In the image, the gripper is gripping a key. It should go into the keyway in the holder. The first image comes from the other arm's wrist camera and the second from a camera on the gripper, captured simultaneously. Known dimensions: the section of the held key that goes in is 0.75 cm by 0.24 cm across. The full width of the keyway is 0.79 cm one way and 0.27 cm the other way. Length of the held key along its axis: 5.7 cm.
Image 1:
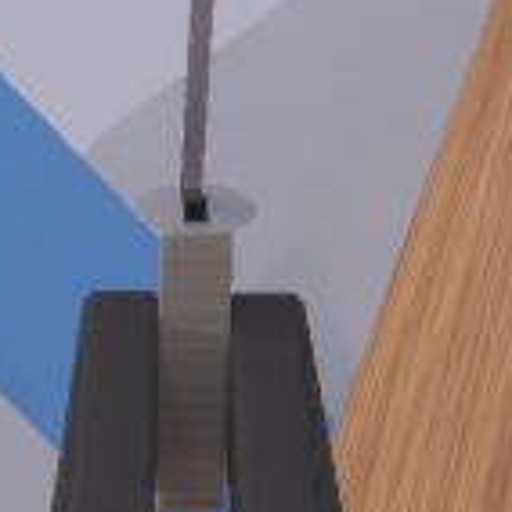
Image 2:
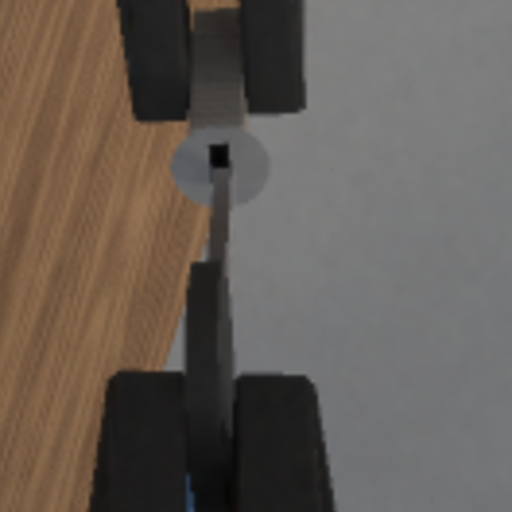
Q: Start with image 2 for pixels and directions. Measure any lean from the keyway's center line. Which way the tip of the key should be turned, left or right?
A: It should be turned to the left.

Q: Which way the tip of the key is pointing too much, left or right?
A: It points too much to the right.

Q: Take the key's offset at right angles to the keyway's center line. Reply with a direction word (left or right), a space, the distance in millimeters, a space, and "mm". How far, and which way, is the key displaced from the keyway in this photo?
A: right 1 mm

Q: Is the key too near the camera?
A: No

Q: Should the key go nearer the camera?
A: Yes

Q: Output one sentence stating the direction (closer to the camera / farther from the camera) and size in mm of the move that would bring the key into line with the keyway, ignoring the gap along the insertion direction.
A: Move it 2 mm closer to the camera.

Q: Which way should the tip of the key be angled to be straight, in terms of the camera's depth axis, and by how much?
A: Toward the camera, 5°
